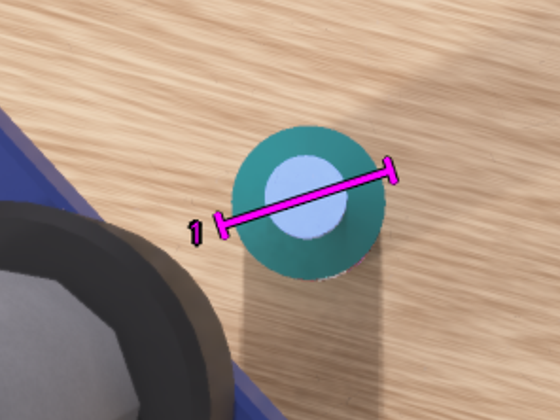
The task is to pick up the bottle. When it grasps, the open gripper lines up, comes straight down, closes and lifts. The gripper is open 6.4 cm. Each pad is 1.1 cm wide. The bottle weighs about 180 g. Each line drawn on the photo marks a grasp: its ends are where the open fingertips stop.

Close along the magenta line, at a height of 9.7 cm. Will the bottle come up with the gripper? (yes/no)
yes
